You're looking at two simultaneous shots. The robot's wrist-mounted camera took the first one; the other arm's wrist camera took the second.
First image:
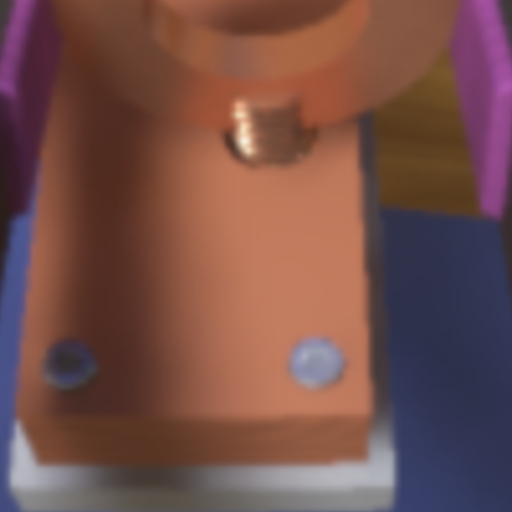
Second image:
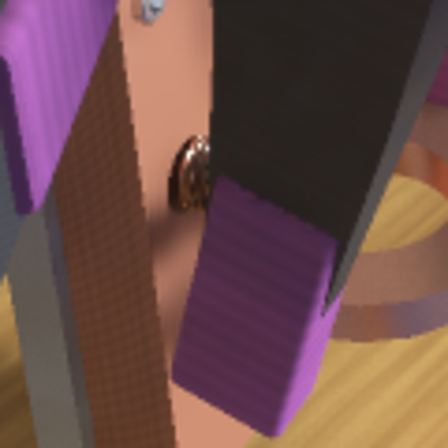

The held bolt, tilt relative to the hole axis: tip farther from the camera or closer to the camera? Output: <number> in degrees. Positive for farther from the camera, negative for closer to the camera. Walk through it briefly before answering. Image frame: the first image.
If it were straight, the held bolt would be seen about 35° from end-on
It's seen about 37° from end-on
Its back end leans 37 - 35 = 2° farther from the camera, so its tip points closer to the camera
Answer: -2
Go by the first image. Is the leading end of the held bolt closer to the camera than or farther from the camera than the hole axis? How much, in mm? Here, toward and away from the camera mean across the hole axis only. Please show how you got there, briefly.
The first image: tip at [275, 136], hole at [268, 132]
The second image: tip at [194, 170], hole at [187, 174]
Let g be the gap along the axis, d the offset away from the first image's camera, and s the offset to the right in the first image
s ≈ 0.8 mm
In the first image it looks -0.5 mm out along the axis: 0.58 g + 0.82 d = -0.5
In the second image it looks 0.6 mm out along the axis: 0.89 g + 0.32 d - 0.32 s = 0.6
Solving: g = 1.6 mm, d = -1.7 mm
Answer: 1.7 mm closer
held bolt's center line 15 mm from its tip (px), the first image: [264, 52]
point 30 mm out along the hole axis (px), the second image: [392, 223]
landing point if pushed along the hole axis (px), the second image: [183, 168]
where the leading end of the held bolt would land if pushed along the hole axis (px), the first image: [275, 144]
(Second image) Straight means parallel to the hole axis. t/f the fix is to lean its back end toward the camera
true
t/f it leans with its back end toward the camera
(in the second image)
false
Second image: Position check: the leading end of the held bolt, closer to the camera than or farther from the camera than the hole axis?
closer
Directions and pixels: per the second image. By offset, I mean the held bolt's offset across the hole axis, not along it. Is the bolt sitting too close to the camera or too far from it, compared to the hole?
Too close
